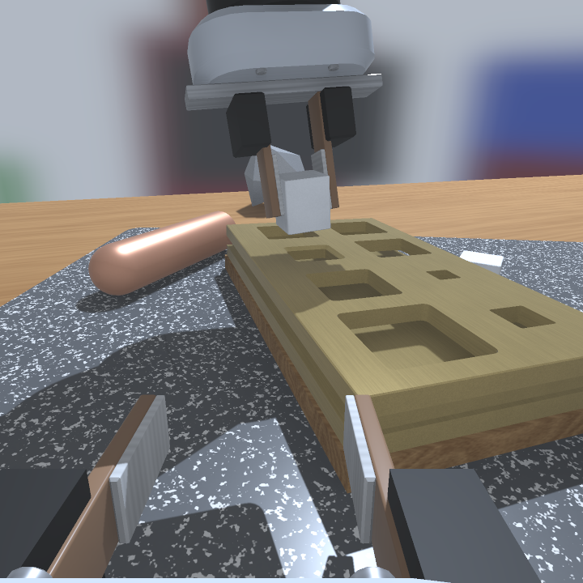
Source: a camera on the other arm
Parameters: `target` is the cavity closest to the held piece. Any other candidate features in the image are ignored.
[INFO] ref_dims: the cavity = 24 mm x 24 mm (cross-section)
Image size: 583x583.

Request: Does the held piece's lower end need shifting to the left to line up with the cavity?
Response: No
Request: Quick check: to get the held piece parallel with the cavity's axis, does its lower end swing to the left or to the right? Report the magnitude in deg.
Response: 5.0° left
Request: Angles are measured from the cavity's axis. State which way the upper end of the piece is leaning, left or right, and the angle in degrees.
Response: Left, 5.0 degrees
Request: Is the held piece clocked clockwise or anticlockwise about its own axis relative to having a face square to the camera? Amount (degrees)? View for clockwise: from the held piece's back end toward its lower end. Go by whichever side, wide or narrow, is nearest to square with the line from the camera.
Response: 18.5° anticlockwise
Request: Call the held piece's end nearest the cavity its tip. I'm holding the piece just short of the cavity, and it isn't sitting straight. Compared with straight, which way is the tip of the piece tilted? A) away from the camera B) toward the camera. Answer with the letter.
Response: A
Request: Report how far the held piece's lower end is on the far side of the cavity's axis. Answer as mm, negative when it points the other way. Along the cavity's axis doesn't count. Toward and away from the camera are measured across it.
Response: -3.7
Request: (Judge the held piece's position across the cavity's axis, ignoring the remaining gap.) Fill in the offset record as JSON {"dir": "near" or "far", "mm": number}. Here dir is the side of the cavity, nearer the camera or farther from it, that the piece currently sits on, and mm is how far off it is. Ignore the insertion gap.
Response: {"dir": "near", "mm": 3.7}
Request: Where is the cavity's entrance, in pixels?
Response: (313, 252)
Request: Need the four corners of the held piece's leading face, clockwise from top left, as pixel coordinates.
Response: (275, 224), (315, 218), (331, 228), (288, 235)
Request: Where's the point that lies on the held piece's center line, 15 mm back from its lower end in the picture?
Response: (301, 197)
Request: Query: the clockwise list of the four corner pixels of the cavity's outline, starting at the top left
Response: (286, 248), (325, 245), (342, 257), (300, 260)
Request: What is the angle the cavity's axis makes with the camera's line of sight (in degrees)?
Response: 73.3
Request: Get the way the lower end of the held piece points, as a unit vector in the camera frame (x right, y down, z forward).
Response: [0.06, 0.90, 0.42]
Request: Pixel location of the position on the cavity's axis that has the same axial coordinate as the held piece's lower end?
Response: (314, 225)
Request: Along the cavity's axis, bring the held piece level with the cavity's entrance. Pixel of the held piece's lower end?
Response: (301, 254)
